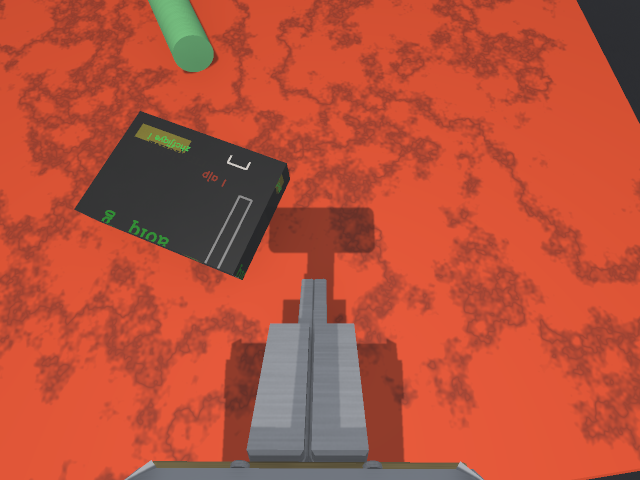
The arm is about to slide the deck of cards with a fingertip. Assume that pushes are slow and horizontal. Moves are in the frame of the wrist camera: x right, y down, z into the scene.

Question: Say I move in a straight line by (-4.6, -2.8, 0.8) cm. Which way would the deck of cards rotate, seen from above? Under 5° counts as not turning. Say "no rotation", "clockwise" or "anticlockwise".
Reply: no rotation
